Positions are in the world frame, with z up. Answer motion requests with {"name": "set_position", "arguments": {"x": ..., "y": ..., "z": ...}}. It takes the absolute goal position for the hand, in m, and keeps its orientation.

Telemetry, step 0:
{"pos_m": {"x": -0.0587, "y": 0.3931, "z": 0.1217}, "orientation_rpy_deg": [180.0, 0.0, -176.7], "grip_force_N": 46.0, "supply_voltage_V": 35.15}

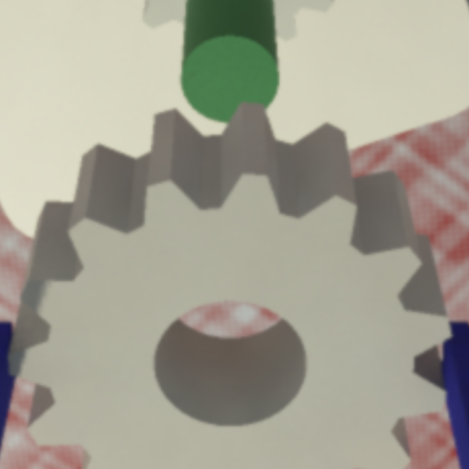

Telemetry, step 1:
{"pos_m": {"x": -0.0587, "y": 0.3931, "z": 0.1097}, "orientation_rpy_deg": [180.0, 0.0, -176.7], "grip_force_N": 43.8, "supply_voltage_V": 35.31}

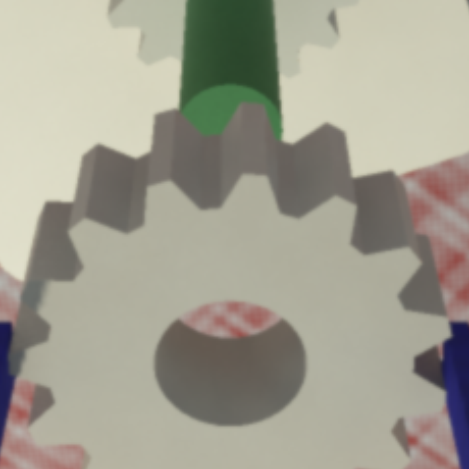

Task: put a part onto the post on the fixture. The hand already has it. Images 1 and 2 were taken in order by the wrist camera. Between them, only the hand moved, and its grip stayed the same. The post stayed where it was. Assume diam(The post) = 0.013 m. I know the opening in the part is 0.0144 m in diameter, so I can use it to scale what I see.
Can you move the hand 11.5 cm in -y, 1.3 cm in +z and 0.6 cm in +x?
{"name": "set_position", "arguments": {"x": -0.0527, "y": 0.2781, "z": 0.1227}}

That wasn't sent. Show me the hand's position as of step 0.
{"x": -0.0587, "y": 0.3931, "z": 0.1217}
